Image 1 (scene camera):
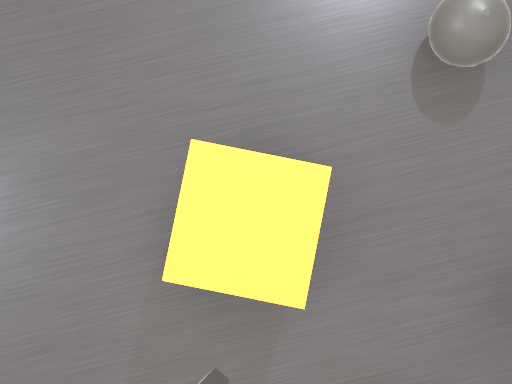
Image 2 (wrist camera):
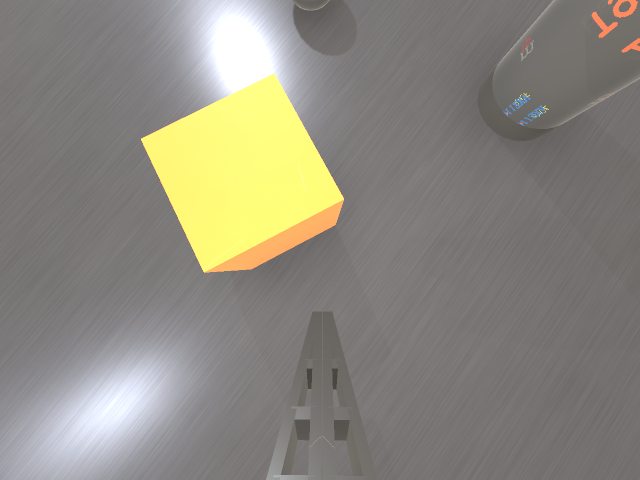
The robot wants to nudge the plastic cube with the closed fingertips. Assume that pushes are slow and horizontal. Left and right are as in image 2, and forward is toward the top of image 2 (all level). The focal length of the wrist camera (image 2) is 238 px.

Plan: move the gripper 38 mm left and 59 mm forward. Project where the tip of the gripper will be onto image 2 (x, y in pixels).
(241, 192)

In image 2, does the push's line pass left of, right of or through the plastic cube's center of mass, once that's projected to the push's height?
Left of it

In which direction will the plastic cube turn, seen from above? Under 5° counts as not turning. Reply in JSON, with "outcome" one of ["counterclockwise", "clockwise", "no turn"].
{"outcome": "clockwise"}
